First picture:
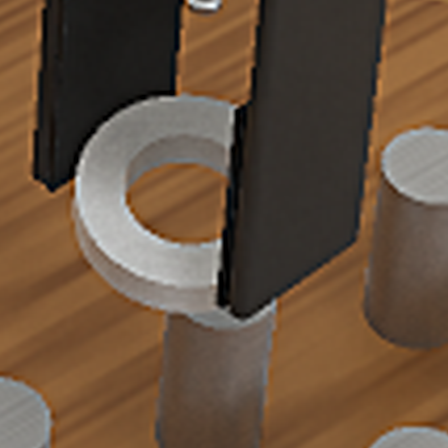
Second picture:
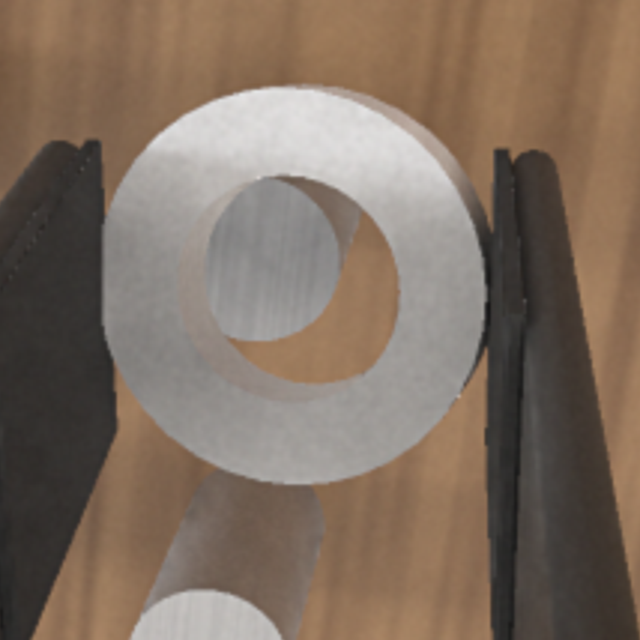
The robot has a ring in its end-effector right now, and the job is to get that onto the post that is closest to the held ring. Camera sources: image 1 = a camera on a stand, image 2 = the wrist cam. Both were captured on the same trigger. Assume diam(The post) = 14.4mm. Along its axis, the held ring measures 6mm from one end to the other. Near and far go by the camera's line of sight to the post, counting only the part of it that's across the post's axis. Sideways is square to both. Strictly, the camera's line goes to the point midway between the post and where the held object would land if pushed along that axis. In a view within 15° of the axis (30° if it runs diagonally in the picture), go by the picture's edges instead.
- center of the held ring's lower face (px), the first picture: (185, 216)
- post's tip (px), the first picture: (223, 287)
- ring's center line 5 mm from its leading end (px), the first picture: (187, 195)
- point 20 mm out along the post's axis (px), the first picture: (234, 178)
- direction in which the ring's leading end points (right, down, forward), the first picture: [-0.03, 0.69, 0.72]
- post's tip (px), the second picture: (253, 259)
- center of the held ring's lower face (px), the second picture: (309, 276)
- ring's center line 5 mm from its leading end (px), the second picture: (292, 287)
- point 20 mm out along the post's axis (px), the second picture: (209, 342)
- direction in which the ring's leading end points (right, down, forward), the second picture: [0.17, -0.17, 0.97]
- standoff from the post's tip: 10.1 mm
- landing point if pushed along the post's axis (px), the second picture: (325, 238)
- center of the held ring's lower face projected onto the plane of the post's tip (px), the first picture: (179, 271)
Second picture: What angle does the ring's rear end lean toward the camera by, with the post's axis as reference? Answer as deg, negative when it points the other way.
5
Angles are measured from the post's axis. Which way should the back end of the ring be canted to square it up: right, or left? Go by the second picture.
It should be canted right.
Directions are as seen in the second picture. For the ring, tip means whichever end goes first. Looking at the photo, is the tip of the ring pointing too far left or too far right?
It's pointing too far right.
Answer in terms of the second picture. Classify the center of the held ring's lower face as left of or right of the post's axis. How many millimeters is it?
right, 4.6 mm
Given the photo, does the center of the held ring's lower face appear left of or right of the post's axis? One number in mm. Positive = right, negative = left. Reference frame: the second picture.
4.6
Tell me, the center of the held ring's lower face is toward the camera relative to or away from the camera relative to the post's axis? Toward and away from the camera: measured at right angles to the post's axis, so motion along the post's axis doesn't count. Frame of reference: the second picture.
toward
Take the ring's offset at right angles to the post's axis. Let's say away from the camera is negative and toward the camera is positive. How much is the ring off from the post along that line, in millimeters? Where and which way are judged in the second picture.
+4.2 mm
